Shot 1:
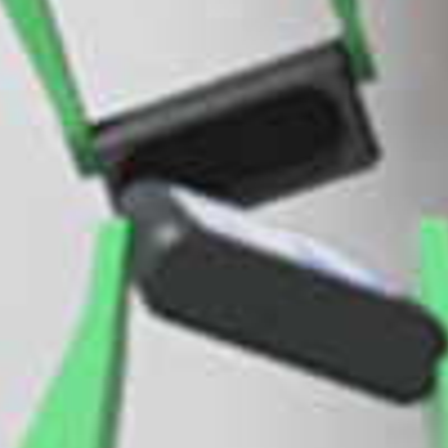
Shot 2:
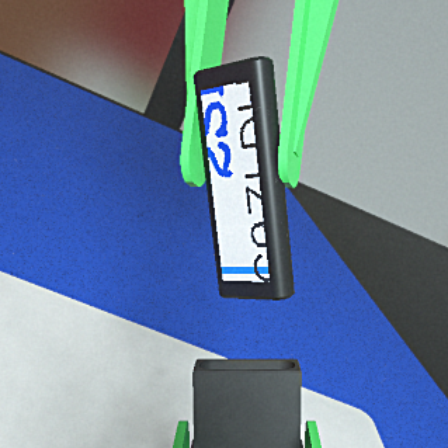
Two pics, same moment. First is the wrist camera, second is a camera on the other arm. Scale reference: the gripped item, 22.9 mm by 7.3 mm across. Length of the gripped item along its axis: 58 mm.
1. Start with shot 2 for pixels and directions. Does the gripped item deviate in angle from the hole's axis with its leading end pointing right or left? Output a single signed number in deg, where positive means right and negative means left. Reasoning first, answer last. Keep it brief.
Leading end at (256, 297)
50 mm back along its center line: (235, 99)
If it were straight, that would be at (256, 98)
The difference has a component of 21.7 px left
At about 4.03 px/mm, that's 21.7 / 4.03 = 5.4 mm
Its tail end leans asin(5.4 / 50) = 6° that way, so its leading end points right
Answer: 6

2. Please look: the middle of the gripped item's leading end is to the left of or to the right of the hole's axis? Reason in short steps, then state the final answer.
Leading end at (256, 297), hole at (247, 364)
Gap along the axis ≈ 16.6 mm
Pushed straight in, it lands at (256, 357)
Its miss has a component of 9.0 px right
Scale that way ≈ 3.77 px/mm
Offset = 9.0 / 3.77 = 2.4 mm
Answer: Right

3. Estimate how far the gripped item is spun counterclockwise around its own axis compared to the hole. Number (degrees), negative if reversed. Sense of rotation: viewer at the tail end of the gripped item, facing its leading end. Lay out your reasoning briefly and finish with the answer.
Across its leading end, its midline runs from (226, 295) to (288, 298)
Matched to the hole, that would run from (216, 301) to (296, 292)
So it's rolled about 39° clockwise
Answer: -39

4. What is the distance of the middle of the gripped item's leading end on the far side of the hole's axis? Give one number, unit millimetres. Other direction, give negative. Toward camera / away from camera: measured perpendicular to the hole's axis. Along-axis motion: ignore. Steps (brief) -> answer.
Leading end at (256, 297), hole at (247, 364)
Gap along the axis ≈ 16.6 mm
Pushed straight in, it lands at (256, 357)
Its miss has a component of 6.9 px to the far side
Scale that way ≈ 0.99 px/mm
Offset = 6.9 / 0.99 = 7.0 mm
Answer: 7.0

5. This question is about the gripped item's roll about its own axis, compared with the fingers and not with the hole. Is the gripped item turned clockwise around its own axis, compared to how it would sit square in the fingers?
Yes
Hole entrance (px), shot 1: (232, 157)
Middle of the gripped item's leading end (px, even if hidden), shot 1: (229, 248)
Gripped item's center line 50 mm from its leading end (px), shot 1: (284, 304)
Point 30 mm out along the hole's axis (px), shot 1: (226, 184)
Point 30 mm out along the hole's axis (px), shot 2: (247, 249)
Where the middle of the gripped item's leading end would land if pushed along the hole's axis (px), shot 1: (232, 228)
